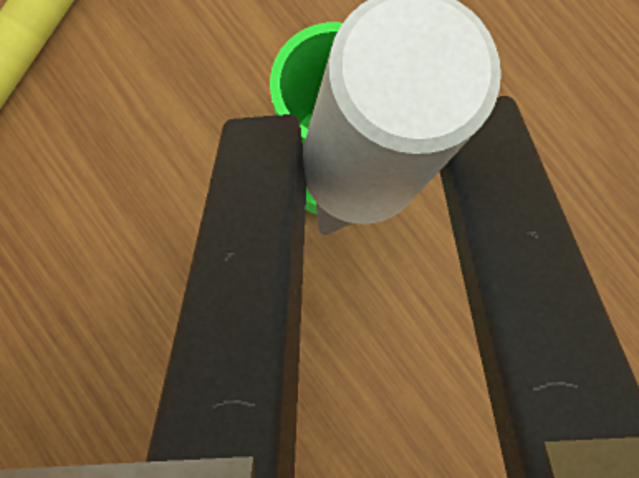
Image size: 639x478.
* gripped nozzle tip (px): (325, 227)
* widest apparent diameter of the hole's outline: 108 px
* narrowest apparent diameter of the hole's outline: 103 px
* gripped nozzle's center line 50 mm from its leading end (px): (357, 170)
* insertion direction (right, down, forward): [0.09, 0.25, 0.96]
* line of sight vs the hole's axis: 15°
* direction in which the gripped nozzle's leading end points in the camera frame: [0.00, 0.25, 0.97]
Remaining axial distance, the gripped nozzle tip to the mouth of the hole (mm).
Hard to tell from nearly end-on: probably 0 to 14 mm. A side view would help.
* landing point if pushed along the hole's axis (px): (325, 229)
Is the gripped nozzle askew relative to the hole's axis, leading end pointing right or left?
left
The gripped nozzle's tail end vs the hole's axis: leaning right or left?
right
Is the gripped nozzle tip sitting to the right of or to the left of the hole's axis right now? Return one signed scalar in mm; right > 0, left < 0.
-1.8
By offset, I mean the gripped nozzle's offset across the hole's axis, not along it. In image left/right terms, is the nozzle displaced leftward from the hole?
Yes
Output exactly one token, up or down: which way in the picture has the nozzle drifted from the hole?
down
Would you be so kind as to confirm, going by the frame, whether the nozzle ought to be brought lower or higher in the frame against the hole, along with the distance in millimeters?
Higher, 24.6 mm
